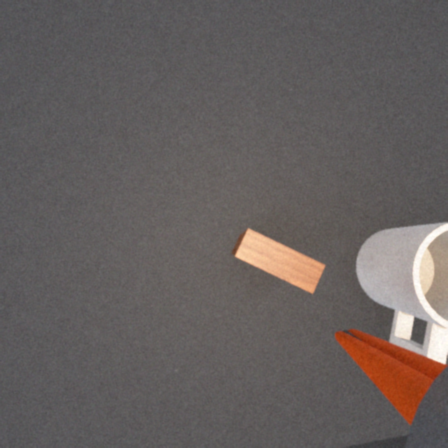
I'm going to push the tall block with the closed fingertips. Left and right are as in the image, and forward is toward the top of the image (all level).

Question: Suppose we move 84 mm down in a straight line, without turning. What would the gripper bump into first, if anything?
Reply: The table
